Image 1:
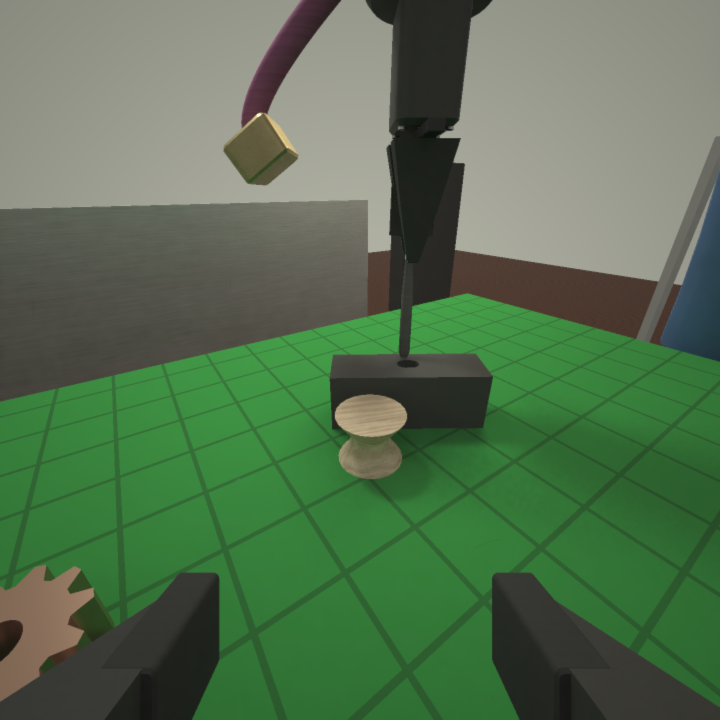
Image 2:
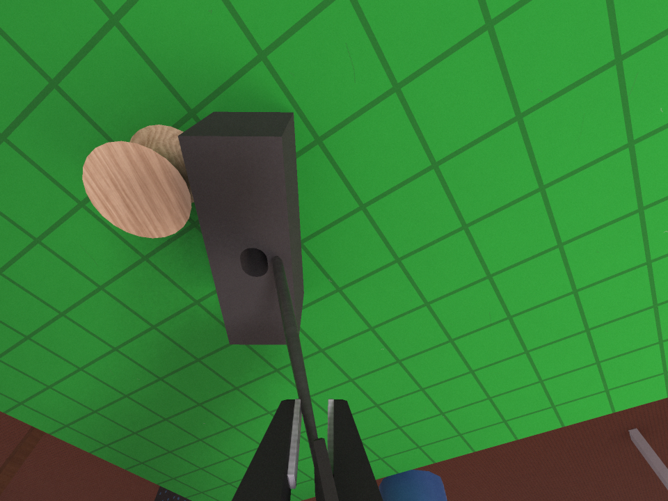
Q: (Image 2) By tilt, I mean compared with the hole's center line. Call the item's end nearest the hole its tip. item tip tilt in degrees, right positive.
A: -15
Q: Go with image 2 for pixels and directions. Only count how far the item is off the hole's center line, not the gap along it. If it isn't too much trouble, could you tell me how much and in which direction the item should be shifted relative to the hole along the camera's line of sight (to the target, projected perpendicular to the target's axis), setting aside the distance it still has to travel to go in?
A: 5 mm away from the camera
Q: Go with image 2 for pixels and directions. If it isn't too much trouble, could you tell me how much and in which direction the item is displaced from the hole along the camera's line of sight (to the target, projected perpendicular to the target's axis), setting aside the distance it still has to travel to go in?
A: 5 mm toward the camera
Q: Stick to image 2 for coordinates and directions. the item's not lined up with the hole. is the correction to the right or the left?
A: to the left
